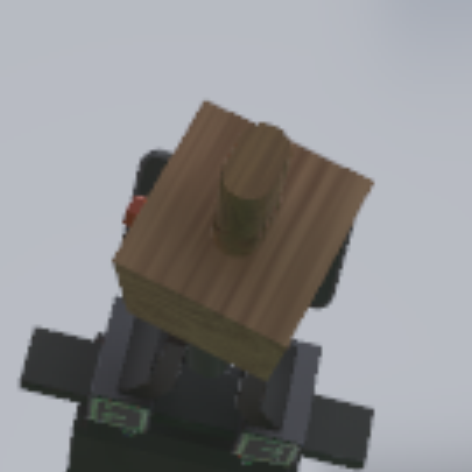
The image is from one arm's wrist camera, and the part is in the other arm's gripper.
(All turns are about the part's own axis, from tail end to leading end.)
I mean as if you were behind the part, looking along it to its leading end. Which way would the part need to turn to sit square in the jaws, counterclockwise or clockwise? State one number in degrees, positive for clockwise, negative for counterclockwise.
15.0

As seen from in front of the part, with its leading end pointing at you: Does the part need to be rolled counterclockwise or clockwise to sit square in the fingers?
counterclockwise

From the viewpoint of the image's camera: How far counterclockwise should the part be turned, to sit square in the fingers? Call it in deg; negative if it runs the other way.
15.0

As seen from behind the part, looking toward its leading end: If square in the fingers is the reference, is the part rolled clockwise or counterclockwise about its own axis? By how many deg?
15.0° counterclockwise

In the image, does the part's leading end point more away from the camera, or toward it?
toward
